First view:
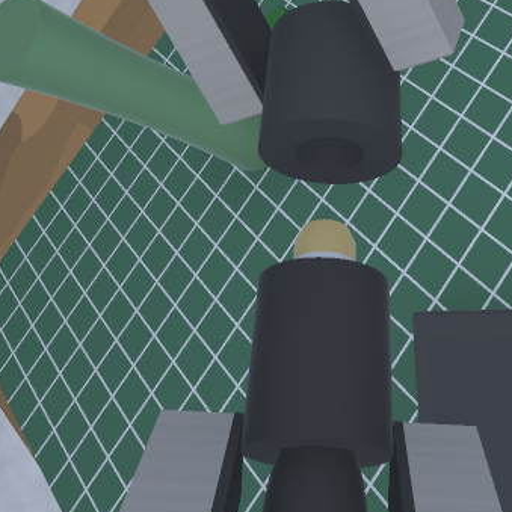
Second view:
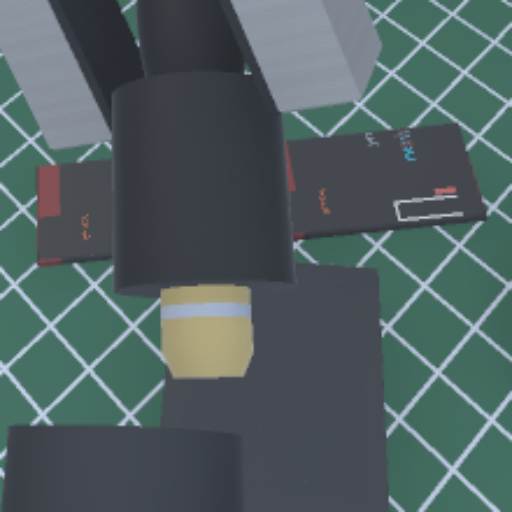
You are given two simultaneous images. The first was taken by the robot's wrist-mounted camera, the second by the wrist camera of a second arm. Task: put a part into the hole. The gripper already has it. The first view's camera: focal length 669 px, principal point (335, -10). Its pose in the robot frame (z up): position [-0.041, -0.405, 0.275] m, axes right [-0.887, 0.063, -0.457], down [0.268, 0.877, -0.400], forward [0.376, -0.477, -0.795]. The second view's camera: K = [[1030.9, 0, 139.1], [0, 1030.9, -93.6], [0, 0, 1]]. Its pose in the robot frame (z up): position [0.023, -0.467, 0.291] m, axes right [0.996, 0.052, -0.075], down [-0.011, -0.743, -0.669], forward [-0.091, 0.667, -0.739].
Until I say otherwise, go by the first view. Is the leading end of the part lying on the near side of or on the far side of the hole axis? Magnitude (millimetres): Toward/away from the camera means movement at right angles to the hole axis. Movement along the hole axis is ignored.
Far side, 17.1 mm
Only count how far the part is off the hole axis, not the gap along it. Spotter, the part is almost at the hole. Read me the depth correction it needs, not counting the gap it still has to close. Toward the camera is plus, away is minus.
+17.1 mm
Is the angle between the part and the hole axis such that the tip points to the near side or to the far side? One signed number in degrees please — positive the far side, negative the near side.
5
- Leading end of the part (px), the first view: (325, 229)
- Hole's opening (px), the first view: (329, 154)
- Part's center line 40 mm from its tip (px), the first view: (315, 497)
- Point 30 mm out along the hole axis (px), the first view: (321, 346)
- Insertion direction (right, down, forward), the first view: [0.04, -0.77, 0.64]
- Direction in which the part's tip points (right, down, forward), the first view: [0.03, -0.71, 0.70]
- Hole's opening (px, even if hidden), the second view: (125, 432)
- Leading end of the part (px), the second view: (208, 377)
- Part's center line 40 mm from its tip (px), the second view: (194, 59)
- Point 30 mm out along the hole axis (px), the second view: (136, 153)
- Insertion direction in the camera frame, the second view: [-0.04, 0.87, -0.49]
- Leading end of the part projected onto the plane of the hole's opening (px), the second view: (208, 441)
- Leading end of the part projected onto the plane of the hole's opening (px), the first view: (327, 194)
